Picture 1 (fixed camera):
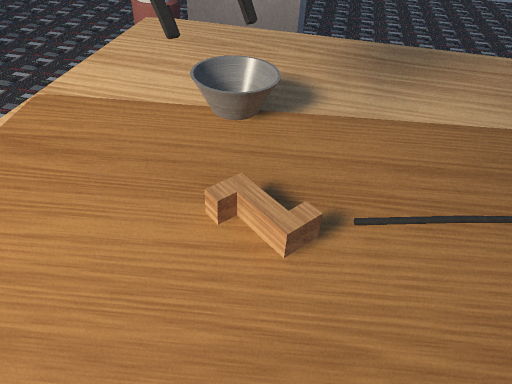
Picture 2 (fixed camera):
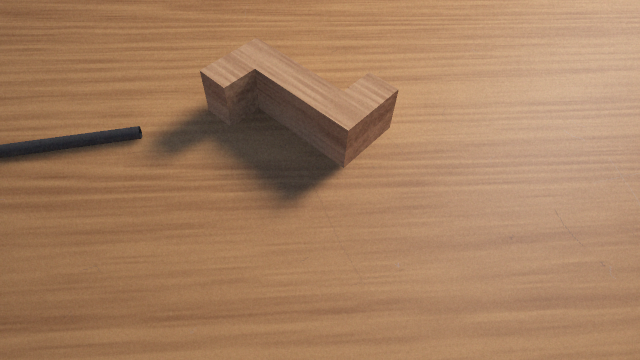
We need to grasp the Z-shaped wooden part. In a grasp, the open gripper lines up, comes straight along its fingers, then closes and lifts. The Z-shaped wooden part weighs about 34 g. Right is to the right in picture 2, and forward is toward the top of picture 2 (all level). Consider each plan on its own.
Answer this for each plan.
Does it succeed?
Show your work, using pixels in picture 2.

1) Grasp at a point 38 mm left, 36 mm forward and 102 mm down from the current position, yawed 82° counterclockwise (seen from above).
Open fingertips: (284, 65) and (364, 141)
Their height above the table: 34 mm
Way in: clear.
Between the pads: nothing. They close 8 mm short of it.
Answer: No

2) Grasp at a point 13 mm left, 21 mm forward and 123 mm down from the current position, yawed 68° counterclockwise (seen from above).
Open fingertips: (349, 116) and (405, 208)
Their height above the table: 13 mm
Way in: a finger hits the Z-shaped wooden part at (377, 88).
Answer: No

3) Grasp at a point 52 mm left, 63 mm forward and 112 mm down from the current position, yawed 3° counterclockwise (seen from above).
Open fingertips: (247, 106) and (330, 51)
Their height above the table: 24 mm
Way in: clear.
The fingers overlap it by 5 mm from their tips.
Width at the pads: 17 mm
Once gripped, the pads press on it head-on.
Weight: about 34 g
Center of mass: (298, 100)
The pads can hold that.
Answer: Yes

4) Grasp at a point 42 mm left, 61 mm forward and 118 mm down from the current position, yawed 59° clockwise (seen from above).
Open fingertips: (257, 78) and (368, 101)
Their height above the table: 18 mm
Way in: a finger hits the Z-shaped wooden part at (368, 101).
Answer: No
